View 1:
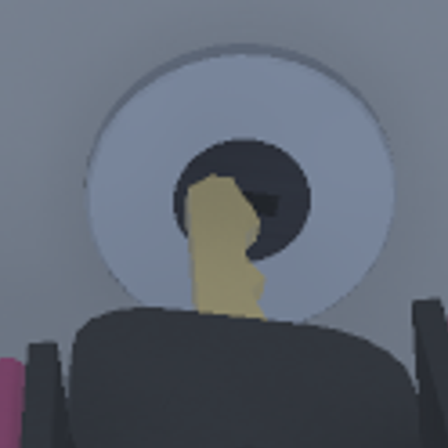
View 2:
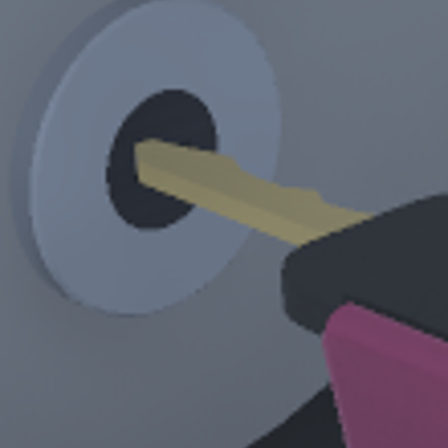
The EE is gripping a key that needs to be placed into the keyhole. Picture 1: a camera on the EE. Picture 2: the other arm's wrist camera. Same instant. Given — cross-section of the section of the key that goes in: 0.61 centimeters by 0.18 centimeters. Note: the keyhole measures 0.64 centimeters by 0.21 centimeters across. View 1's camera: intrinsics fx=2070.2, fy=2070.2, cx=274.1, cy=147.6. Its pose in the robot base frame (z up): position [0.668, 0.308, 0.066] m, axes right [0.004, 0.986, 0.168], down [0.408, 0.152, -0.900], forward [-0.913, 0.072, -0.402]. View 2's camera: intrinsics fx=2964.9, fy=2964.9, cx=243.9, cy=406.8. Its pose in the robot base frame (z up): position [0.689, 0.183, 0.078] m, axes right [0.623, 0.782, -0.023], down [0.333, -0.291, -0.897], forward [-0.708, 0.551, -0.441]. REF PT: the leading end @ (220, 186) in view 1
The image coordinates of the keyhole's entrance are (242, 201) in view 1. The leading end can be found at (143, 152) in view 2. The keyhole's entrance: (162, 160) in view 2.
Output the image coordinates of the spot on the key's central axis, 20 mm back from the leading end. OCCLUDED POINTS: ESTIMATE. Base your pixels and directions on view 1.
(232, 296)
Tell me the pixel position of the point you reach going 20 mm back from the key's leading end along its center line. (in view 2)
(311, 217)
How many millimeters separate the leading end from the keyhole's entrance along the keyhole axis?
0.2 mm
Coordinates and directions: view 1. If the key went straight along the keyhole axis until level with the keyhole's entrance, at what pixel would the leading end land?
(220, 185)
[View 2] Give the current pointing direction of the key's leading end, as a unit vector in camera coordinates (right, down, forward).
[-0.67, -0.31, 0.67]
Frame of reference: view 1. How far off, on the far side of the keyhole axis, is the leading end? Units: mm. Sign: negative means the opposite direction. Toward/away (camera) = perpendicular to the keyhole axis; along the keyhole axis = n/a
-1.8
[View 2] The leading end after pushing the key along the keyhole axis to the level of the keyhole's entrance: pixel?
(142, 152)
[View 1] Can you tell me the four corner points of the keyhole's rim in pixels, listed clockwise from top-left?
(208, 186), (280, 195), (275, 216), (204, 208)
